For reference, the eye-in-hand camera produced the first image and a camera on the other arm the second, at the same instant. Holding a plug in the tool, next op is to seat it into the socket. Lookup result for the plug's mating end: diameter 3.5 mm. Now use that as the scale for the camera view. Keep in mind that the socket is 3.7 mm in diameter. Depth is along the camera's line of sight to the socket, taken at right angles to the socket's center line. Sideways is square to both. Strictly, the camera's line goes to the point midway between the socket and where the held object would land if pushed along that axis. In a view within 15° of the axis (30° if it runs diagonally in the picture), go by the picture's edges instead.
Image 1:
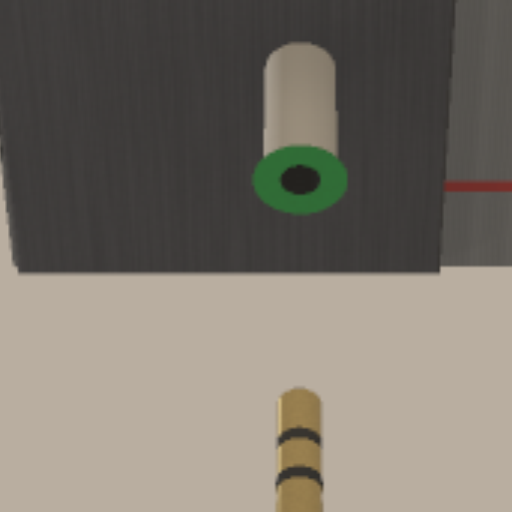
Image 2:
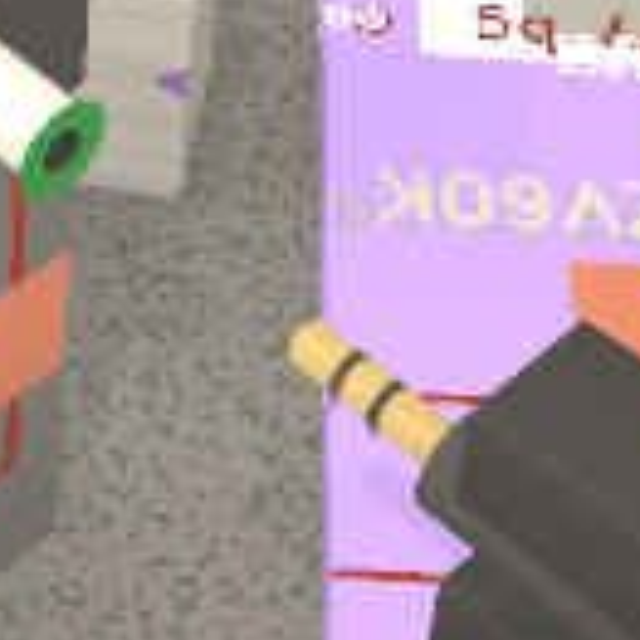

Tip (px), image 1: (299, 397)
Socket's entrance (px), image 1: (300, 179)
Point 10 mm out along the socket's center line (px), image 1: (300, 263)
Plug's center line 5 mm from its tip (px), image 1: (299, 450)
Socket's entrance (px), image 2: (62, 149)
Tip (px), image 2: (301, 336)
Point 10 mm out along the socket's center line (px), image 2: (157, 224)
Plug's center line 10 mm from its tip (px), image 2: (409, 421)
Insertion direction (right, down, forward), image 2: [-0.72, -0.46, 0.52]
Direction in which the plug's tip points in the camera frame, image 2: [-0.72, -0.46, 0.52]
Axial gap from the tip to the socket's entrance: 24.2 mm
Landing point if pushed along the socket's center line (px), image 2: (62, 148)
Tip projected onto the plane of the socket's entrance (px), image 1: (299, 179)
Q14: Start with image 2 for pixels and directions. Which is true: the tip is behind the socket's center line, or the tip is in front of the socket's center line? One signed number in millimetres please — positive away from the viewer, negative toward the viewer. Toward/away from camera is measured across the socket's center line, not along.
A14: -0.1
